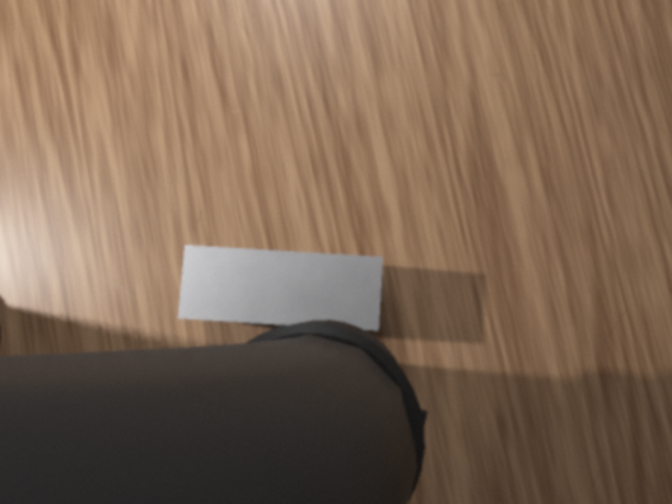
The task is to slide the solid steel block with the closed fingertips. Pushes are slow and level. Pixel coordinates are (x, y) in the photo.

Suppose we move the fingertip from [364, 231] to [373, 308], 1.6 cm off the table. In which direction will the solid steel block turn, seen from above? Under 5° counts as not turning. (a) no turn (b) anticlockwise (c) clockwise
c
